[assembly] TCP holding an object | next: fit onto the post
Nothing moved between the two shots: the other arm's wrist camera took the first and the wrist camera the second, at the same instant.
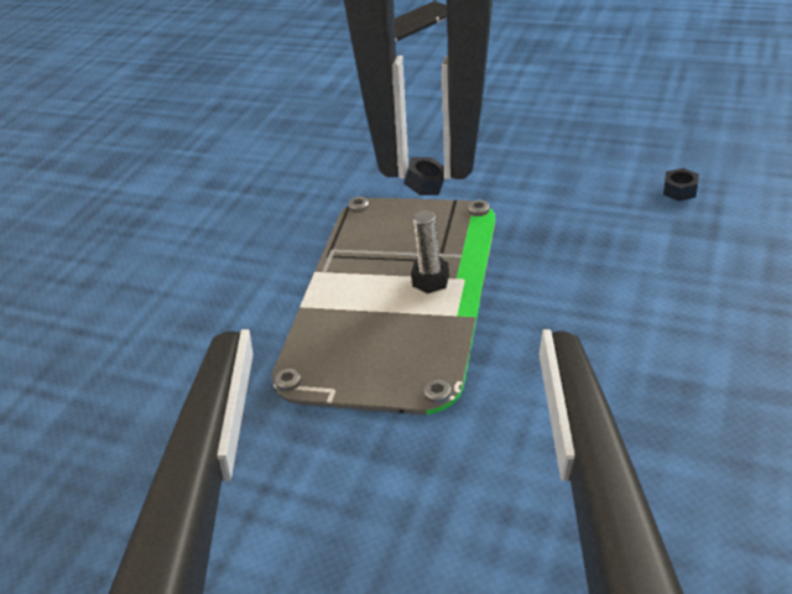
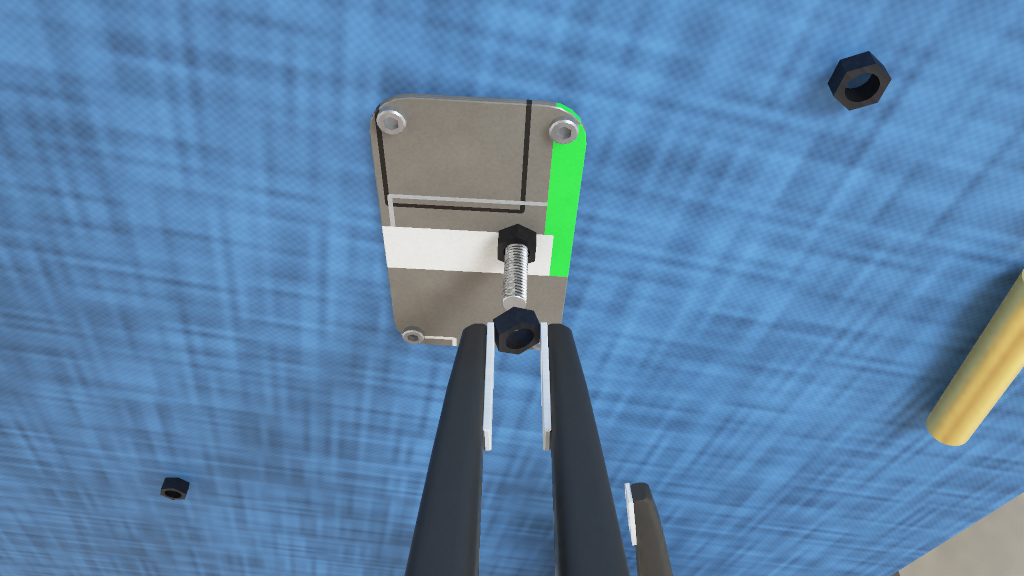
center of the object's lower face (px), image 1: [422, 184]
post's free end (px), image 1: [424, 216]
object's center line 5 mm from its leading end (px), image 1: [427, 168]
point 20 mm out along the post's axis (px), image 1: [417, 150]
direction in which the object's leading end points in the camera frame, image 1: [-0.23, 0.71, 0.66]
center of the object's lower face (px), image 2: [512, 322]
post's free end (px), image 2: [514, 304]
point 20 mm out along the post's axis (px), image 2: [510, 373]
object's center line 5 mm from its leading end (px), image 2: [519, 338]
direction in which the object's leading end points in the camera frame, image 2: [-0.31, -0.70, 0.65]
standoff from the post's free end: 8 mm
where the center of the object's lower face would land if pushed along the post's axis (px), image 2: [514, 295]
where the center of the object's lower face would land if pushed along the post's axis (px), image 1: [425, 209]
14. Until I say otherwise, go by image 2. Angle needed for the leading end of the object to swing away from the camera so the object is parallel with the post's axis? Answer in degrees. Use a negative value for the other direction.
-1.9
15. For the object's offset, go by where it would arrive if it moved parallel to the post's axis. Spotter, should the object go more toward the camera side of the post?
No
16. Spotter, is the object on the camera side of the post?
Yes
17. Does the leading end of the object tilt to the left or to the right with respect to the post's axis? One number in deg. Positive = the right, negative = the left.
-19.7
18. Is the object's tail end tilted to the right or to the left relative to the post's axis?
right
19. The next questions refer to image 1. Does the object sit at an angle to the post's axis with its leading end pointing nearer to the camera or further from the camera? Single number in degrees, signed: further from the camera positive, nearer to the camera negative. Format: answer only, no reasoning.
+2.8
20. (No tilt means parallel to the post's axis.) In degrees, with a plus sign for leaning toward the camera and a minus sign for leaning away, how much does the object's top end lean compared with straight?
+2.8°
